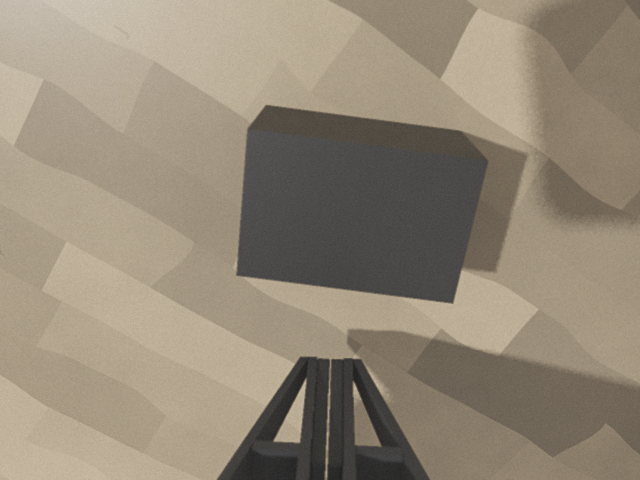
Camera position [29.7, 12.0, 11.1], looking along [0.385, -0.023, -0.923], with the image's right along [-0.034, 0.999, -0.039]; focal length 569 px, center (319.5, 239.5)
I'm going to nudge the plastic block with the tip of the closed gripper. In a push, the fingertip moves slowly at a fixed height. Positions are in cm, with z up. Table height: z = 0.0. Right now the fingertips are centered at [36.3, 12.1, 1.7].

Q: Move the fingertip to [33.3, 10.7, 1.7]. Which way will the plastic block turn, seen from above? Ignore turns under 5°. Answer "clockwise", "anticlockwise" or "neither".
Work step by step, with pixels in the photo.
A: The push goes from [330, 366] to [261, 223].
In the photo, it goes mostly up.
The center of mass is at [354, 199]. Projected to the push's height, it's at [355, 208].
The push's line passes left of the center of mass.
Pushing up, left of the center of mass, turns it clockwise.
Answer: clockwise
